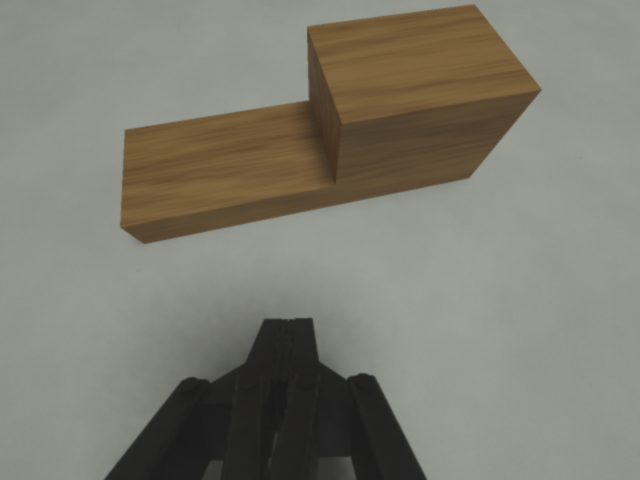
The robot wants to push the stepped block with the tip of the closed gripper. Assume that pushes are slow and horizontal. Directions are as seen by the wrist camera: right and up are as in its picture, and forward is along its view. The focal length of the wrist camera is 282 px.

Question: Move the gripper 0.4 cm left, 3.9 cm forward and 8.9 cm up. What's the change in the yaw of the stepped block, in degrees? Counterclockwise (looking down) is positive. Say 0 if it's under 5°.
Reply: -29

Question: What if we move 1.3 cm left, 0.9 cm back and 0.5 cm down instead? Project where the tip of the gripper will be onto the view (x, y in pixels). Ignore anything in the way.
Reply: (250, 363)

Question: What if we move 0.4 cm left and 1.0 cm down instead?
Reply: (279, 366)

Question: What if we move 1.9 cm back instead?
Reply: (282, 362)
